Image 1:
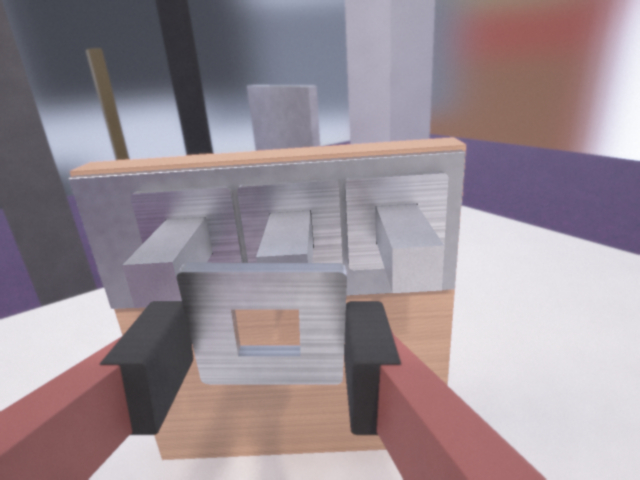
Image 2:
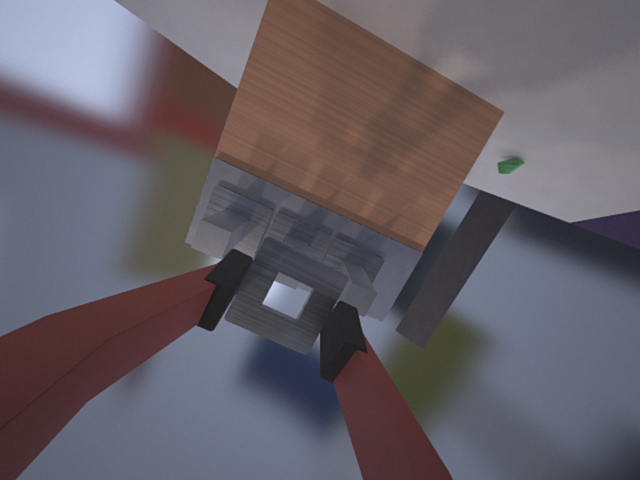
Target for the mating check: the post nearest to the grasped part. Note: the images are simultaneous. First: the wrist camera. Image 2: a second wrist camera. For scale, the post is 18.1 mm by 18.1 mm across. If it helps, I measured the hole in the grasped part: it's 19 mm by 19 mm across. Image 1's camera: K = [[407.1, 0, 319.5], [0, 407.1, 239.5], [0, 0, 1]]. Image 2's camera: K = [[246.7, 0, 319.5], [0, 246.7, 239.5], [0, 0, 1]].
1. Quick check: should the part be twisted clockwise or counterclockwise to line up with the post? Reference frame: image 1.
counterclockwise
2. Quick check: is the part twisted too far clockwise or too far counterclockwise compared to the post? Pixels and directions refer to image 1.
clockwise
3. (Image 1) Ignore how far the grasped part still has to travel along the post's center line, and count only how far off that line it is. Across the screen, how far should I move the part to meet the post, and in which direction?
2.3 mm to the right
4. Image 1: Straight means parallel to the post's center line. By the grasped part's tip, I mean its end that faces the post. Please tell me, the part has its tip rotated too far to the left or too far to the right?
Too far to the left.
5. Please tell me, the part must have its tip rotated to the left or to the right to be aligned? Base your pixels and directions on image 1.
To the right.
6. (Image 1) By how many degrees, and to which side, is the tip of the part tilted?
2° to the left
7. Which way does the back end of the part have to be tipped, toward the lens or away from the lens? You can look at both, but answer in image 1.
Toward the lens
